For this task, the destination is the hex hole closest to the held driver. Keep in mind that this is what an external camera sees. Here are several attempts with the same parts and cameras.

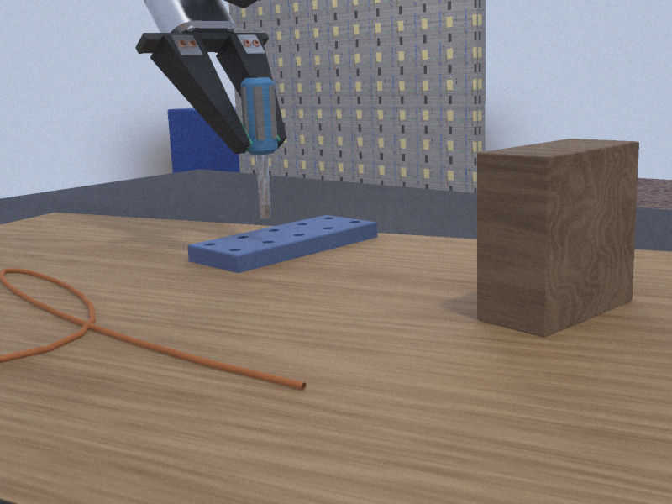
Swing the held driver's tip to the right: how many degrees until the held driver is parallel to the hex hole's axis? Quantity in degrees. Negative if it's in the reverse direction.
0
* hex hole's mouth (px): [268, 242]

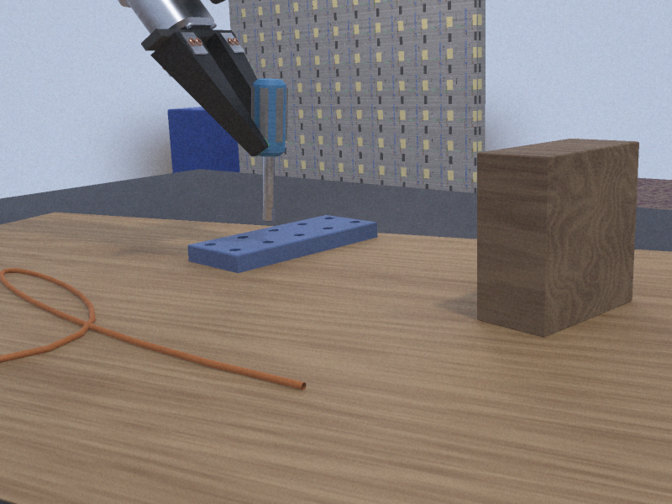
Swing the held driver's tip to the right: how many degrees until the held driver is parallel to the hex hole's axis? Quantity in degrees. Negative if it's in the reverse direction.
4
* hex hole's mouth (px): [268, 242]

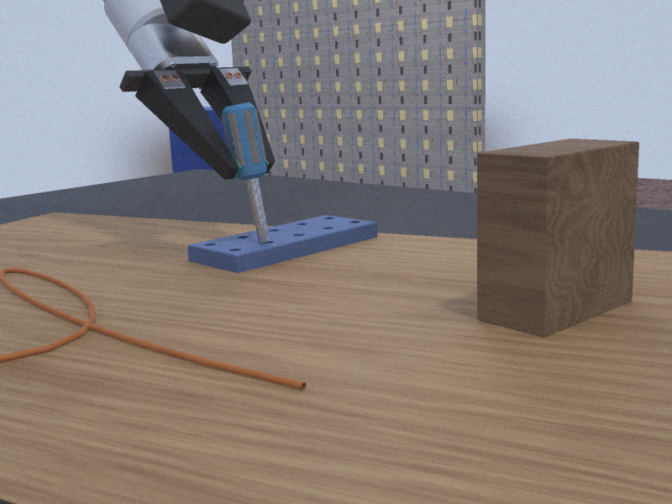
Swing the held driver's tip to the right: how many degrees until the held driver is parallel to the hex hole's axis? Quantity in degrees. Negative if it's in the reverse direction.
-7
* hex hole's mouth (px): [268, 242]

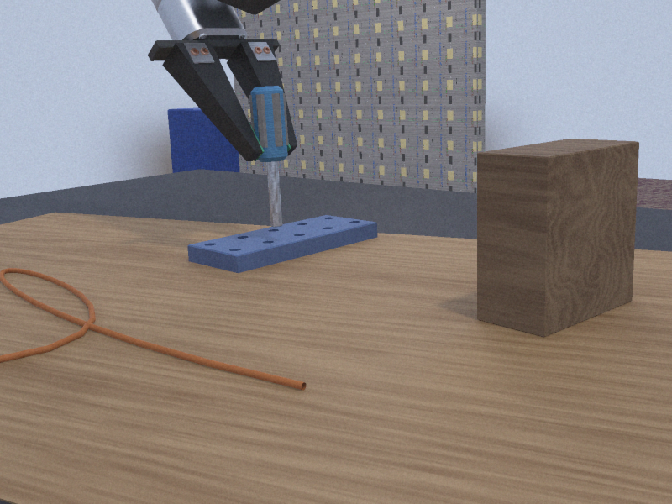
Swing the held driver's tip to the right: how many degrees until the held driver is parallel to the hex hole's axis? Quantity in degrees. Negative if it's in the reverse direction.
-1
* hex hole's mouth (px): [268, 242]

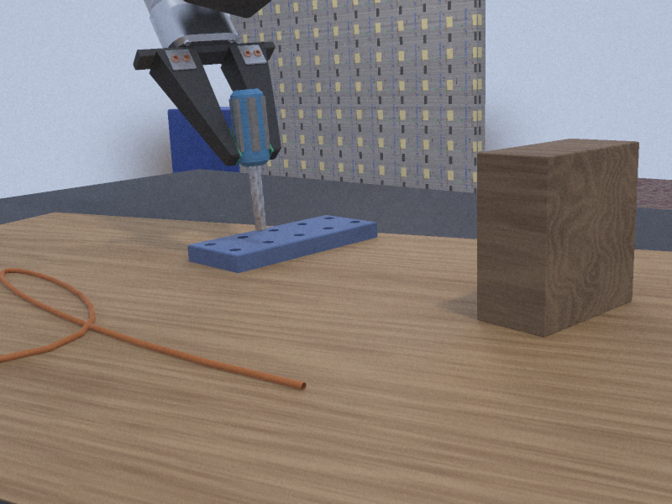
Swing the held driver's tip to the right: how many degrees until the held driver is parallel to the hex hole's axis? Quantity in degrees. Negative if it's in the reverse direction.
-3
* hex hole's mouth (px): [268, 242]

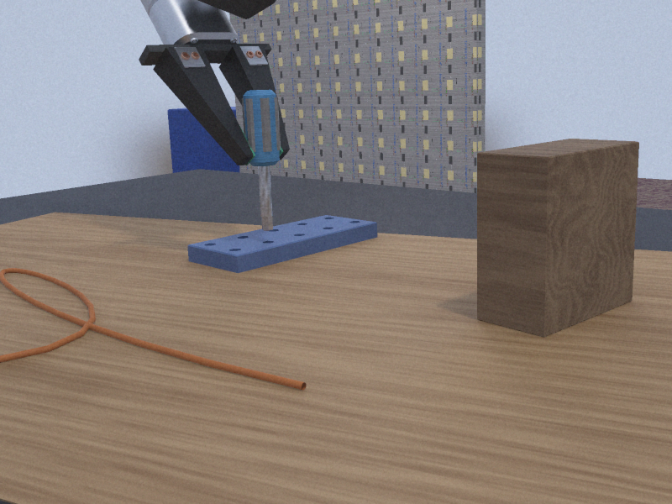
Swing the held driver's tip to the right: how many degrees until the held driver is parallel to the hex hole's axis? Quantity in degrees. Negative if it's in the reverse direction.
0
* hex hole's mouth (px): [268, 242]

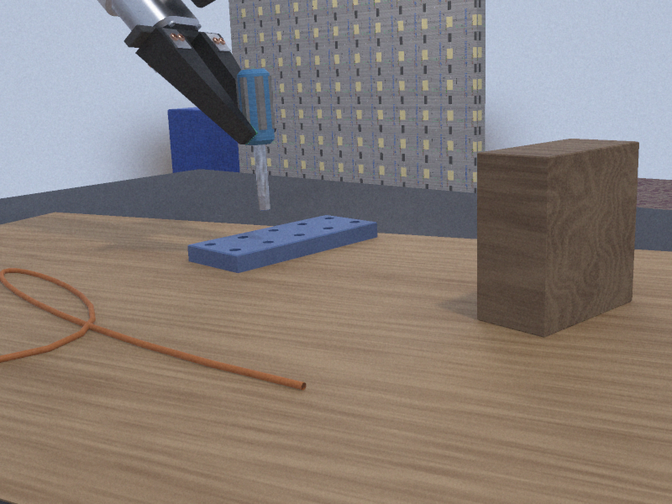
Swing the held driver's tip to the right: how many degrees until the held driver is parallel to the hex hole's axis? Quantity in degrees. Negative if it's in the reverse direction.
-1
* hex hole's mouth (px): [268, 242]

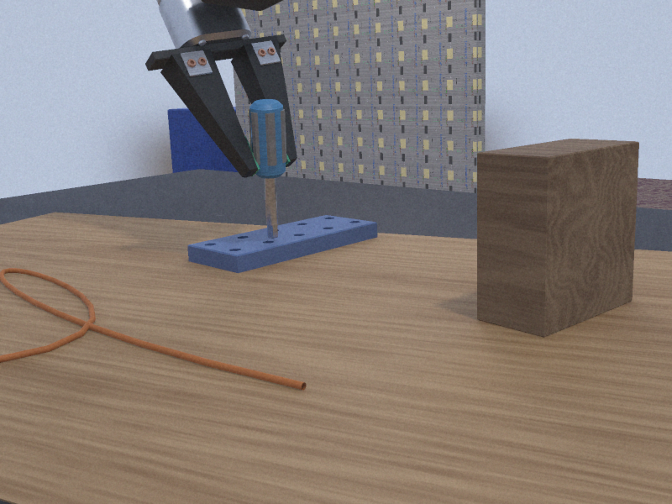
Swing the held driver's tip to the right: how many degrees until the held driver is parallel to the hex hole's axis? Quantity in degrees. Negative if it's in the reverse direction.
0
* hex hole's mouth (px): [268, 242]
